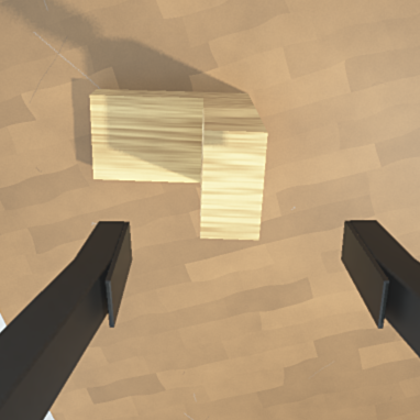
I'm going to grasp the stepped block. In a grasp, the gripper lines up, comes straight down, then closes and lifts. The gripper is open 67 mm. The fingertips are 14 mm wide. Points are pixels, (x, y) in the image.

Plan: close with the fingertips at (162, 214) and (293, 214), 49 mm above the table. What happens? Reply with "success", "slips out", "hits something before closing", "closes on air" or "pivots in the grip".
success
